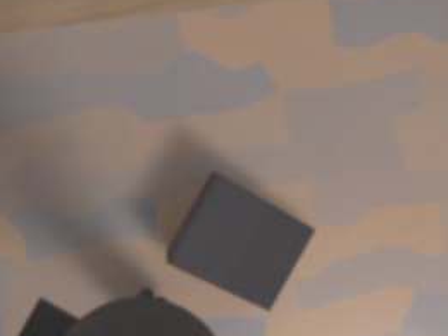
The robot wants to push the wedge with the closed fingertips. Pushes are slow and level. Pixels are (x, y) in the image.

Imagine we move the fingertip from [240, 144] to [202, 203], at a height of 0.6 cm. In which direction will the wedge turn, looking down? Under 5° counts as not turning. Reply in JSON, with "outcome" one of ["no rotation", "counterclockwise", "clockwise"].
{"outcome": "counterclockwise"}
